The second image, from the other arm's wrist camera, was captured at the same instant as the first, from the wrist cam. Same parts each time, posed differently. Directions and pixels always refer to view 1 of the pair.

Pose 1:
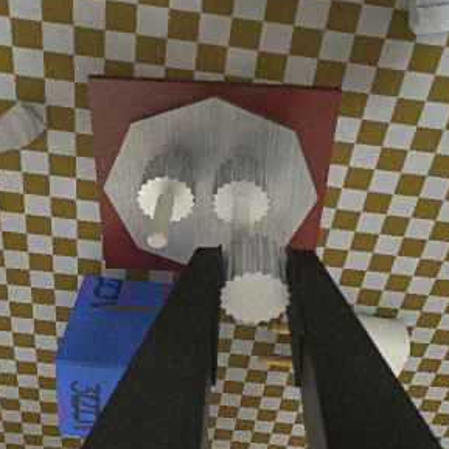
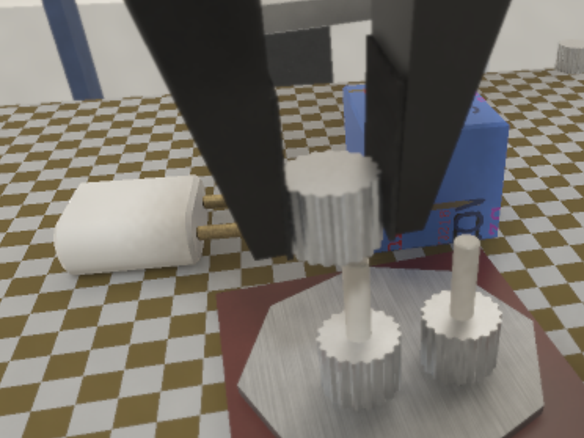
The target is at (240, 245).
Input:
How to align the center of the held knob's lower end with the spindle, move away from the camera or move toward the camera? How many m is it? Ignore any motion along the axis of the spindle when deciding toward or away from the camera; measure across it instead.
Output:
0.000 m

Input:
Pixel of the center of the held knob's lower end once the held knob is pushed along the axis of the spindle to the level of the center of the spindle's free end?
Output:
(253, 245)

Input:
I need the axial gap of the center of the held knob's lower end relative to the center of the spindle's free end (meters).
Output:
0.006

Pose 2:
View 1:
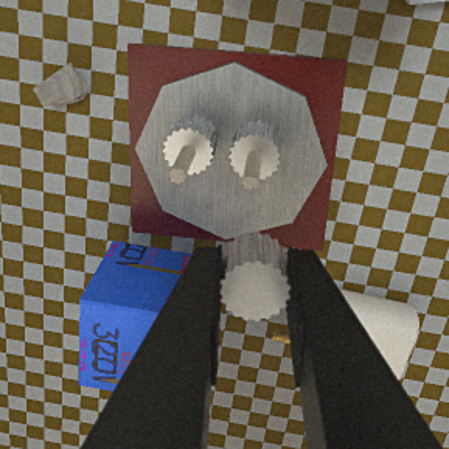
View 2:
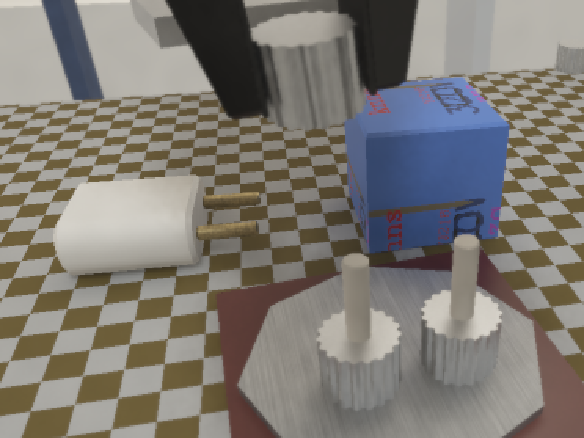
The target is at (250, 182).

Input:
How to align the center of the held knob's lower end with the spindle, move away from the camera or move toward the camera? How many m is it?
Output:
0.009 m toward

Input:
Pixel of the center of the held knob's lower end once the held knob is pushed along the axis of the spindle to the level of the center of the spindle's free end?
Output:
(259, 209)

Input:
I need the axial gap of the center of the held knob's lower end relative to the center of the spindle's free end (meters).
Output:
0.027

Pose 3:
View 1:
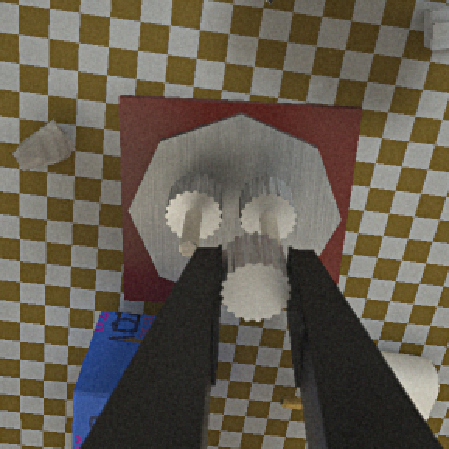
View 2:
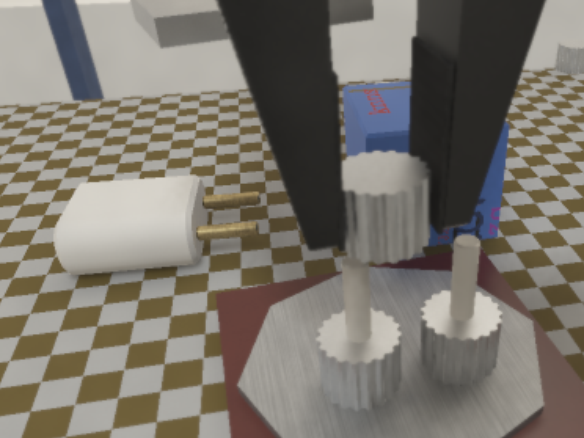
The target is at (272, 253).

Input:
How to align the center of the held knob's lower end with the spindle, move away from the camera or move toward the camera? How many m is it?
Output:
0.001 m away

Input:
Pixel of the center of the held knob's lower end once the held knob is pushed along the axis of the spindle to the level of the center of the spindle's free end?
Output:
(252, 251)

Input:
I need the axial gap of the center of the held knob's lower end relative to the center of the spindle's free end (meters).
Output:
0.004

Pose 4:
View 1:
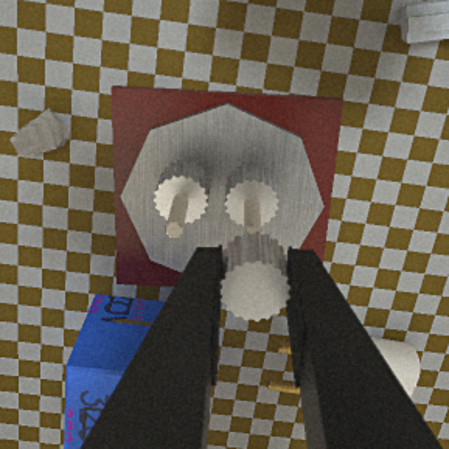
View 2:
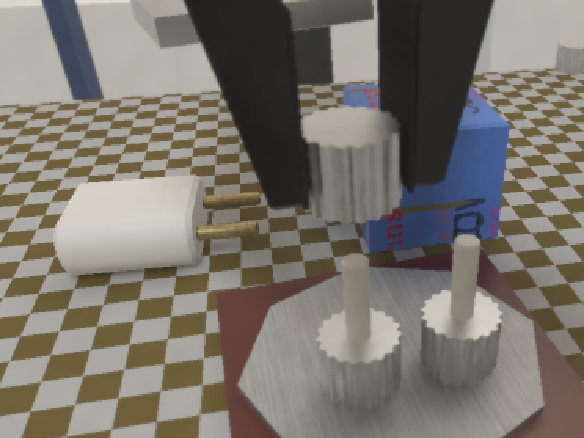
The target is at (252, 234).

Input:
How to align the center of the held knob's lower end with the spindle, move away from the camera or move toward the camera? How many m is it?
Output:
0.000 m

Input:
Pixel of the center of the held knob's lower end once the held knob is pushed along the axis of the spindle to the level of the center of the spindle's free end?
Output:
(252, 234)

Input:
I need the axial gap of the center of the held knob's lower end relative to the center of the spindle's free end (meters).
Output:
0.013

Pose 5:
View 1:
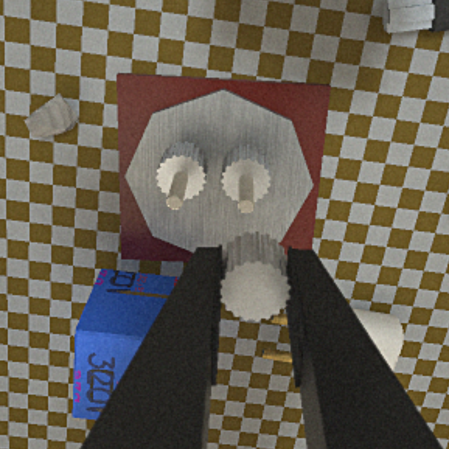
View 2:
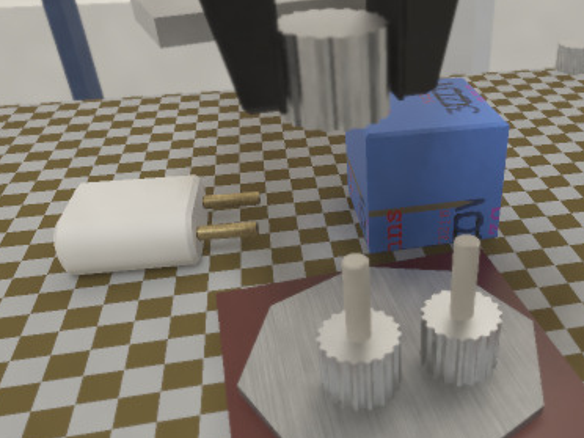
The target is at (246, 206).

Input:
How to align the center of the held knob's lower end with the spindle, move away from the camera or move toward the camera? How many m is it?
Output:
0.001 m toward

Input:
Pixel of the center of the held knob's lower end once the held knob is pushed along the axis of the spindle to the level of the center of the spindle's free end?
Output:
(251, 207)

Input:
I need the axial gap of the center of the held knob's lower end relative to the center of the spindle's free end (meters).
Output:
0.030
